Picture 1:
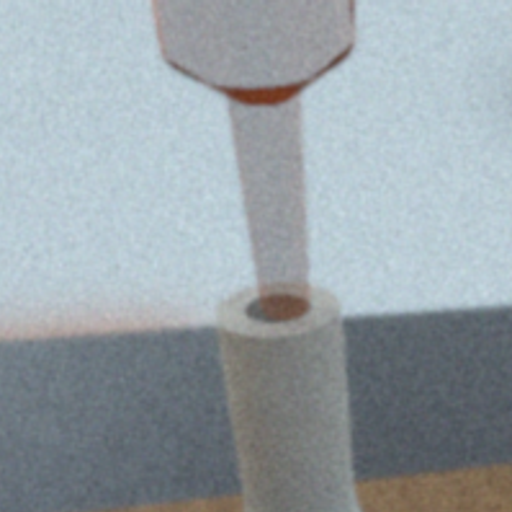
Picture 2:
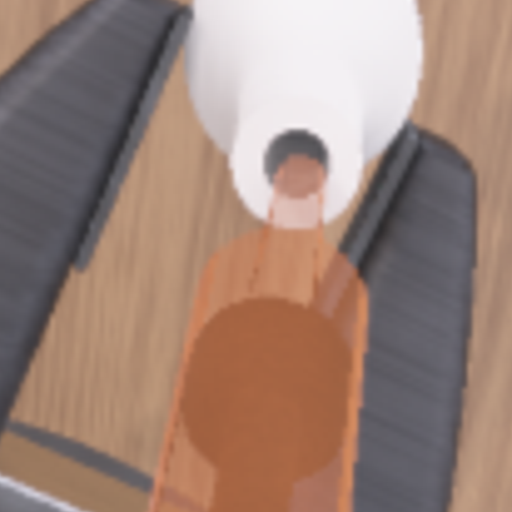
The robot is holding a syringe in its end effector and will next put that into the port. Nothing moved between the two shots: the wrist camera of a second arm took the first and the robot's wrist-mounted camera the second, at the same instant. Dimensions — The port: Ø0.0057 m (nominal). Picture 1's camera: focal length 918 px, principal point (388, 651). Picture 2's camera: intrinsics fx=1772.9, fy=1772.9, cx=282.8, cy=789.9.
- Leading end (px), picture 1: (286, 305)
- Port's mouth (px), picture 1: (277, 308)
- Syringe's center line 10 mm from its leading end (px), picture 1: (273, 190)
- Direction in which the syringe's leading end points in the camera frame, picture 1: [0.00, 0.56, 0.83]
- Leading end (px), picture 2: (301, 179)
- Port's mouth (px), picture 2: (296, 164)
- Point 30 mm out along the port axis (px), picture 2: (290, 285)
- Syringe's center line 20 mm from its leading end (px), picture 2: (281, 305)
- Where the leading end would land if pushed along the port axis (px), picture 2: (301, 177)
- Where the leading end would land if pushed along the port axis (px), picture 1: (286, 312)

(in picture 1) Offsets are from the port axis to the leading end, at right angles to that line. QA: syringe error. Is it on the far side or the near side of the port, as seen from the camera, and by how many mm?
Near side, 0.9 mm

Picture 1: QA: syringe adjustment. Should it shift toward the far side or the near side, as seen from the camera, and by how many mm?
Far side, 0.9 mm

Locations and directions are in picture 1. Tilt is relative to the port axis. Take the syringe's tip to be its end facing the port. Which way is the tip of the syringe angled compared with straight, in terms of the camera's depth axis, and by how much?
Away from the camera, 12°

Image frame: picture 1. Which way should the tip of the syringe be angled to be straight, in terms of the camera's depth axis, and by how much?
Toward the camera, 12°

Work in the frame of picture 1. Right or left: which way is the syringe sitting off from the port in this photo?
right
